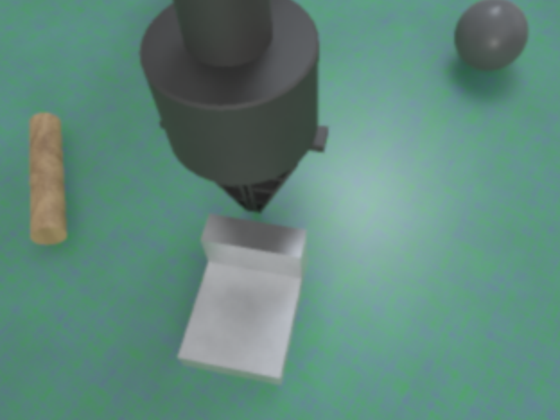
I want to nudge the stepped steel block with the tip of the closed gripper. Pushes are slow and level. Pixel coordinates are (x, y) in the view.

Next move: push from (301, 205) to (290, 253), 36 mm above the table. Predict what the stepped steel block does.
It slides, and turns clockwise by about 15° (seen from above).
